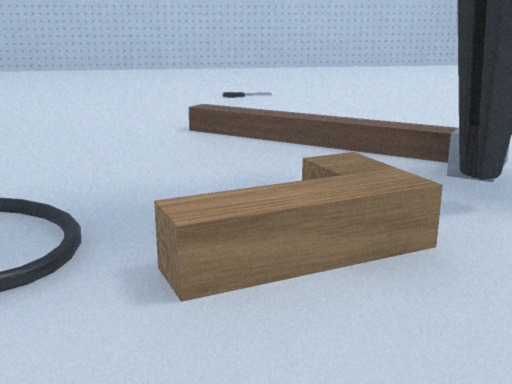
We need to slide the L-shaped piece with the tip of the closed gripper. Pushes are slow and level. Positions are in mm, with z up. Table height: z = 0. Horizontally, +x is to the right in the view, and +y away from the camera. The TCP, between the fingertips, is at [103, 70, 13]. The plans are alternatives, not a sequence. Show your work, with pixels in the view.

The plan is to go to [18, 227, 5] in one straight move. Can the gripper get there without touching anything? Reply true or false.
Path of the gripper's tip: [479, 175] to [260, 122]
Height above the table: 13 mm to 5 mm
After 116 mm, a finger hits the hammer at [317, 98].
Answer: false

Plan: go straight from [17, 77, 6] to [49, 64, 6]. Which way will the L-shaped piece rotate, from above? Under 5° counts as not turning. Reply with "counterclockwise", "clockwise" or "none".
Center of mass: [315, 216]
Path: [261, 188] to [343, 198]
Looking along the push, its line passes 36 mm left of the center of mass.
Pushing on the left turns it clockwise.
Answer: clockwise
